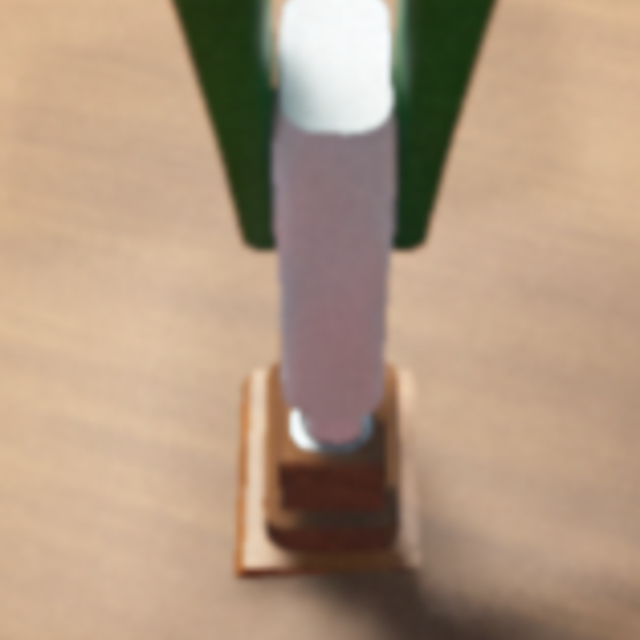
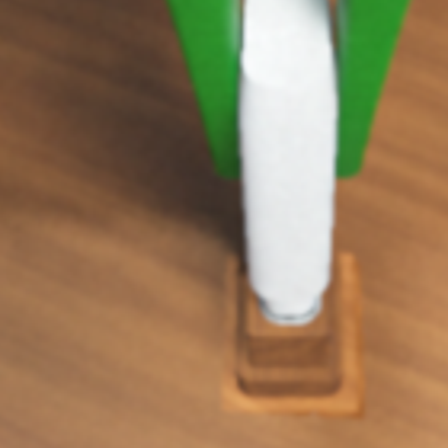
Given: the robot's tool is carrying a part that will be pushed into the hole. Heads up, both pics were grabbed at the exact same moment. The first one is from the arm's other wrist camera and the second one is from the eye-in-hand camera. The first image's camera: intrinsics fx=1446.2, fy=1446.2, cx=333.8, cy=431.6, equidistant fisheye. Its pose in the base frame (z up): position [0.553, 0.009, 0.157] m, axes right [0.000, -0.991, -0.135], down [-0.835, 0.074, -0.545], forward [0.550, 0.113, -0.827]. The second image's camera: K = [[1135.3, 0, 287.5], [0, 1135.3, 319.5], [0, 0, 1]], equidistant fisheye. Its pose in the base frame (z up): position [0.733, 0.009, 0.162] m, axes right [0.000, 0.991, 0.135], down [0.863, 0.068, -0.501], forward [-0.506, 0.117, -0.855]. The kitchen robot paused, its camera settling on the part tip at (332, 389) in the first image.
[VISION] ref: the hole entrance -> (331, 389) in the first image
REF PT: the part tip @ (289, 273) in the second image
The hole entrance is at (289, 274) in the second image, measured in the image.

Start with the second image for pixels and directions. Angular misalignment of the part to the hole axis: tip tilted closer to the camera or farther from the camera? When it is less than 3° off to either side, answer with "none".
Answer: none
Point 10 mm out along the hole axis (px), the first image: (331, 335)
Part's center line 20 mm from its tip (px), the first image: (333, 274)
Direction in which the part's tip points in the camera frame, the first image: [0.00, 0.55, 0.84]
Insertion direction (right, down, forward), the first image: [0.00, 0.55, 0.84]
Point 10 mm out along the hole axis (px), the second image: (289, 234)
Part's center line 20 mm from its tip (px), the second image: (288, 187)
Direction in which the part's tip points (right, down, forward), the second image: [0.00, 0.51, 0.86]
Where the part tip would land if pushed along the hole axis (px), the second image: (289, 273)
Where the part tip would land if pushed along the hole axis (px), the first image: (332, 390)
